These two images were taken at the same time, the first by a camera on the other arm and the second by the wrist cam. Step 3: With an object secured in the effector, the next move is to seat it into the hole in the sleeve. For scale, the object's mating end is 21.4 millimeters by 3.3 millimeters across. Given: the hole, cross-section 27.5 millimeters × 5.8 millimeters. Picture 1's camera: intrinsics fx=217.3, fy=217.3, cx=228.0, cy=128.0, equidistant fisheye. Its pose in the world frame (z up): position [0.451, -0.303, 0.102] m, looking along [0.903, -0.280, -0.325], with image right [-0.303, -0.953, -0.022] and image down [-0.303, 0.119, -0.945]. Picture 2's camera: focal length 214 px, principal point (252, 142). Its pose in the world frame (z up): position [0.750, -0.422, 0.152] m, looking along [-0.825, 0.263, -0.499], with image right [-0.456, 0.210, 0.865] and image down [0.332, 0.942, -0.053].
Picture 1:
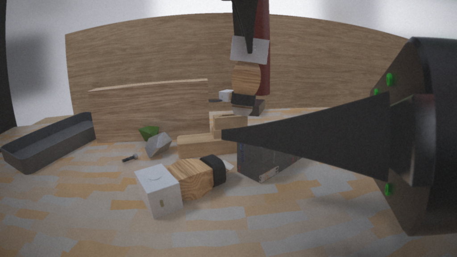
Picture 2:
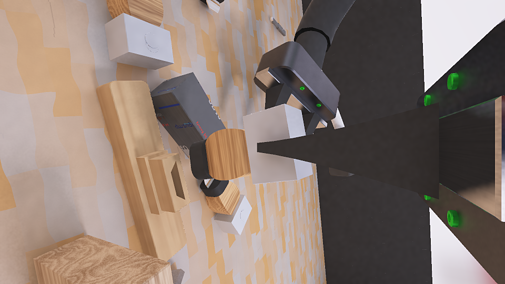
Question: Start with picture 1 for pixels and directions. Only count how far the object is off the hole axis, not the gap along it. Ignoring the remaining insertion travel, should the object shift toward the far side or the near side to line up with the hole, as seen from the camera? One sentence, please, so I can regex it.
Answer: It should shift toward the far side.
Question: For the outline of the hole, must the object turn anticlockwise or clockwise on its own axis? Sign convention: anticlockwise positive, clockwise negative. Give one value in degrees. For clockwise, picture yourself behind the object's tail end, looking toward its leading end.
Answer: 14.8
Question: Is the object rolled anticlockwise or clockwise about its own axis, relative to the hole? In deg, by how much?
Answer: 14.8 degrees clockwise
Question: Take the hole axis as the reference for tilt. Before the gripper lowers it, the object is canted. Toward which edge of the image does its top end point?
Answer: Right
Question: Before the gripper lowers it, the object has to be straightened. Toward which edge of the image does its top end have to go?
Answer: Left
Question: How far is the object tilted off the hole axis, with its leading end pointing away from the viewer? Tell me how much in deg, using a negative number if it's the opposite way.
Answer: -2.3
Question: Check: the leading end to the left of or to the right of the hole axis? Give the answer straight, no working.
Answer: Right
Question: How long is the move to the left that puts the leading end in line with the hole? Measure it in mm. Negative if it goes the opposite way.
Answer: 11.7
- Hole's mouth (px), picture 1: (230, 115)
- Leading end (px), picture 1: (241, 115)
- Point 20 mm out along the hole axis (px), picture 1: (229, 96)
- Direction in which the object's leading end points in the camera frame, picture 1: [-0.11, 0.95, 0.29]
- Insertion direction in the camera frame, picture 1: [0.02, 0.95, 0.33]
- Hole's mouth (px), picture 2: (177, 182)
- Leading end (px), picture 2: (190, 162)
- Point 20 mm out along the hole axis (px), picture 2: (200, 183)
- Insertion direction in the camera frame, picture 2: [-0.86, 0.05, 0.50]
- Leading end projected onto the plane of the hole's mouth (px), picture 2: (188, 162)
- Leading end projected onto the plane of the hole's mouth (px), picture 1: (241, 117)
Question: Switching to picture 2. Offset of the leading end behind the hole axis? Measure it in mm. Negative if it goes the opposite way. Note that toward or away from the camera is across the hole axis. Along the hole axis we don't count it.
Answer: 8.3
